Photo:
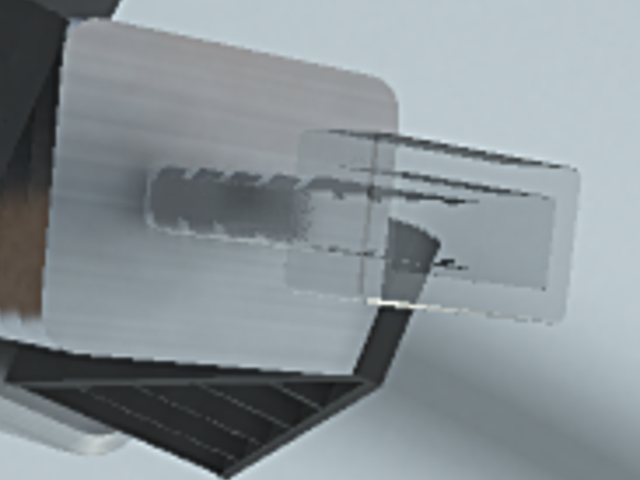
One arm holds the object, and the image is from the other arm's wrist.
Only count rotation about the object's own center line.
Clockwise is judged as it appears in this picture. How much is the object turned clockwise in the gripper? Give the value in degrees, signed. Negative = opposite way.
-19.4

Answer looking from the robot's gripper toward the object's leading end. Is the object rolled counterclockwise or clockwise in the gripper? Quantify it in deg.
clockwise, 19.4°

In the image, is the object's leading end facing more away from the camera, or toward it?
toward

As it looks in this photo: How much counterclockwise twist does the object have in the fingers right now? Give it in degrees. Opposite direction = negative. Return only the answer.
19.4
